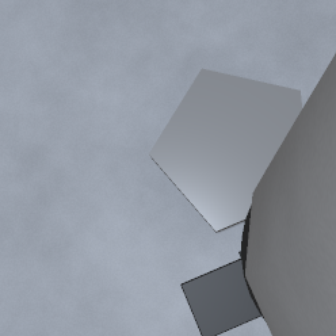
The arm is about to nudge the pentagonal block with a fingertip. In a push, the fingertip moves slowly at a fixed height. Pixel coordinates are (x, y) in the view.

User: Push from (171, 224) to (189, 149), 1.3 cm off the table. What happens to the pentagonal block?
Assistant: It slides, and turns clockwise by about 25° (seen from above).
